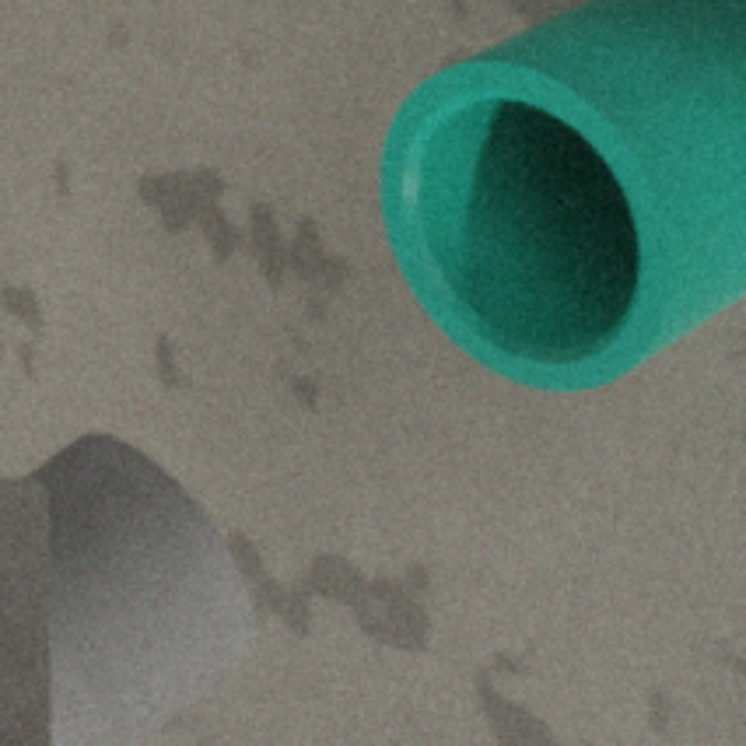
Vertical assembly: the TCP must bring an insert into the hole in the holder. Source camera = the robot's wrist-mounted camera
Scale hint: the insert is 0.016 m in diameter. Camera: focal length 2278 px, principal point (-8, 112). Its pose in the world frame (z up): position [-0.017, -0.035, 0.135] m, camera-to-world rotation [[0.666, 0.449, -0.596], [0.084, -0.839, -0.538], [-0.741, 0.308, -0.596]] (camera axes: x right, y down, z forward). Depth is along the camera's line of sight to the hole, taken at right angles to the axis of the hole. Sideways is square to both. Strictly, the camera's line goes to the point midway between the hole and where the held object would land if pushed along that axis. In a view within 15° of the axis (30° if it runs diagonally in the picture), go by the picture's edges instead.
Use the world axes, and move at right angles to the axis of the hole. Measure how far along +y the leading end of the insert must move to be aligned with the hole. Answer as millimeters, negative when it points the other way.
15
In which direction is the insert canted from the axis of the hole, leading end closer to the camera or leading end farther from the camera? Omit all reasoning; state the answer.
Closer
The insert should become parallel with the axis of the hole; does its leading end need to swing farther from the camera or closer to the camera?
Farther
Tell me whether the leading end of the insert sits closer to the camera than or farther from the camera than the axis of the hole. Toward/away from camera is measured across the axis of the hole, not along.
Farther
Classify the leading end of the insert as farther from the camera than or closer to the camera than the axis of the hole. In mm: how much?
Farther, 14 mm
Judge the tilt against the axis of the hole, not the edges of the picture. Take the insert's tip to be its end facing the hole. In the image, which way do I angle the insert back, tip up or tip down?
Tip down
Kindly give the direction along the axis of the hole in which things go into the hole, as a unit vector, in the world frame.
[0.00, 0.00, -1.00]
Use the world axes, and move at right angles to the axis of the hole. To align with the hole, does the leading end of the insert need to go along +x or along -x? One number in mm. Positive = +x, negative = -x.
4
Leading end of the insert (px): (159, 547)
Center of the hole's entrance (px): (517, 228)
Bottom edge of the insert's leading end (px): (240, 659)
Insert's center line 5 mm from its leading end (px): (97, 596)
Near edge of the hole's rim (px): (605, 174)
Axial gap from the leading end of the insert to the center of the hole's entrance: 25 mm
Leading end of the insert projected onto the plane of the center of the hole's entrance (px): (426, 385)
